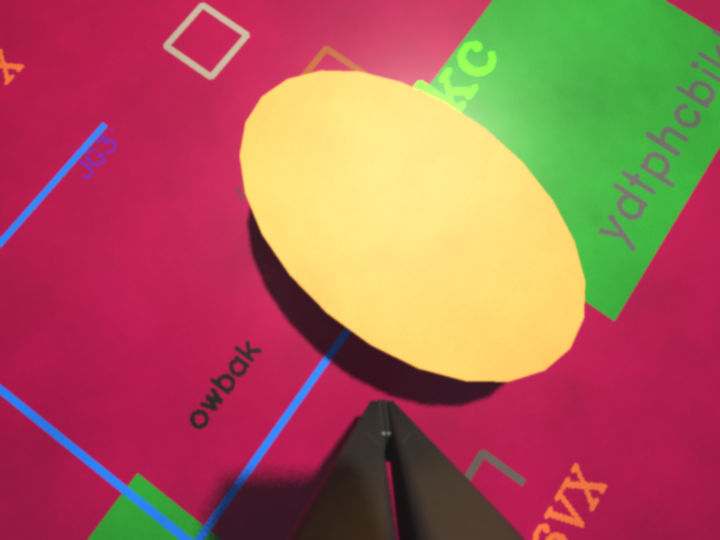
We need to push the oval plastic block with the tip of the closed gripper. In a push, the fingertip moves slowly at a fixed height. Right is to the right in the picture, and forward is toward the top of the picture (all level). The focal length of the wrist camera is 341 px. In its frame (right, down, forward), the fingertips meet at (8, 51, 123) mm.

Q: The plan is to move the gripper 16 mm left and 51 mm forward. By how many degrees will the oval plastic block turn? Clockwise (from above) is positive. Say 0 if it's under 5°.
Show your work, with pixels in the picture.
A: The push goes from (381, 411) to (339, 272).
In the picture, it goes mostly up.
The center of mass is at (402, 230). Projected to the push's height, it's at (404, 226).
The push's line passes left of the center of mass.
Pushing up, left of the center of mass, turns it clockwise.
Answer: 18
